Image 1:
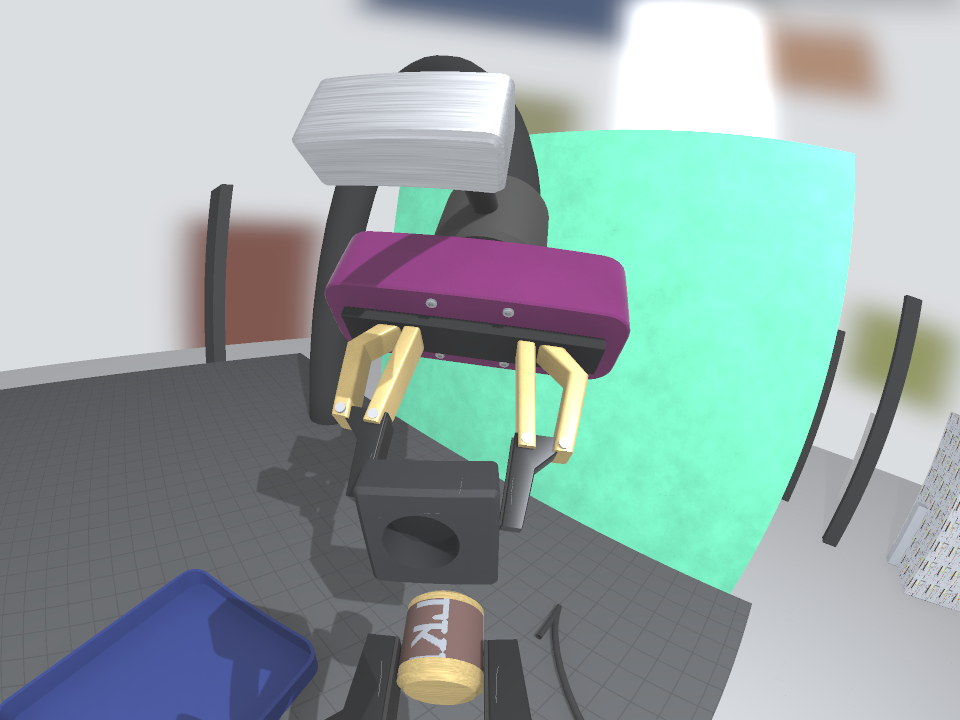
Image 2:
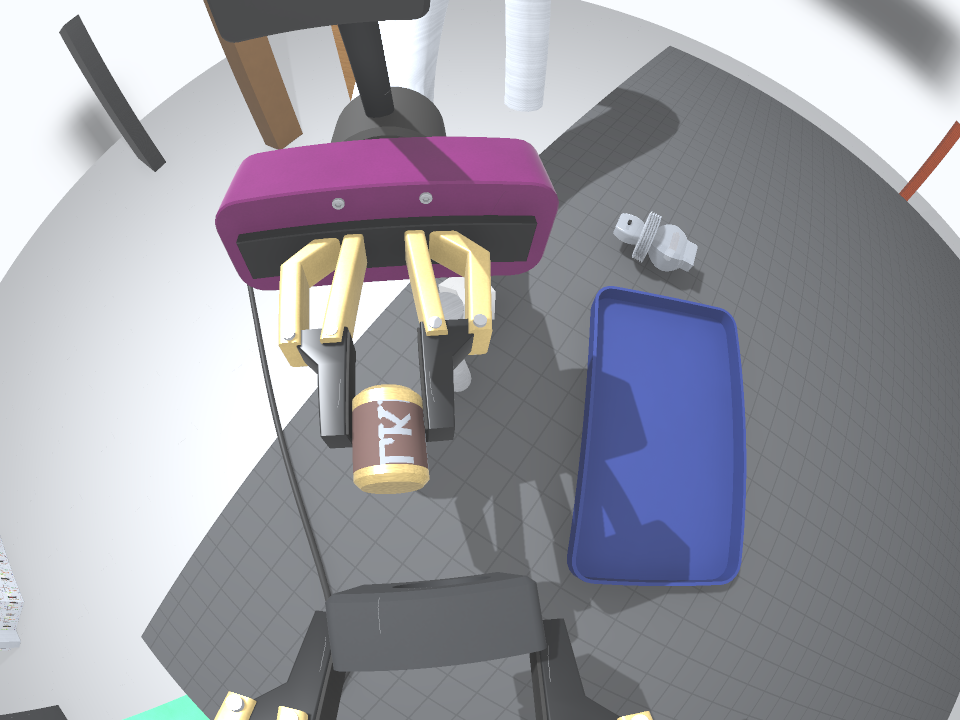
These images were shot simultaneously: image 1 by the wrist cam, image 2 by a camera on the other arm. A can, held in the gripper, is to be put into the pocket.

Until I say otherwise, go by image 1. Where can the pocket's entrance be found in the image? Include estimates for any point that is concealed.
(420, 544)

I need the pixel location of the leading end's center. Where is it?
(446, 607)

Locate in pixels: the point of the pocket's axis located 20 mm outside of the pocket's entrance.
(413, 586)

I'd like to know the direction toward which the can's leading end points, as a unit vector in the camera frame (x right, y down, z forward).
[0.00, -0.35, 0.94]

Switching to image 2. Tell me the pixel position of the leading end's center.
(392, 488)

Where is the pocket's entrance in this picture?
(441, 582)

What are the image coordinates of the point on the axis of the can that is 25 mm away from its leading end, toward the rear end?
(387, 410)

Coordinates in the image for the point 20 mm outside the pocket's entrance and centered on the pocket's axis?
(433, 516)

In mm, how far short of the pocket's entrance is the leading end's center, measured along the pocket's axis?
29 mm

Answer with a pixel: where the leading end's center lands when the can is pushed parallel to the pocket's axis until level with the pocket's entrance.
(401, 586)

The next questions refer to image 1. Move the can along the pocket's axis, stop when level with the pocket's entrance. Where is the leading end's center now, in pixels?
(451, 542)

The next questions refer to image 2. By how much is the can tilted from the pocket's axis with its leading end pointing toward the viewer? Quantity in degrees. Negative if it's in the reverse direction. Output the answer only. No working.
1
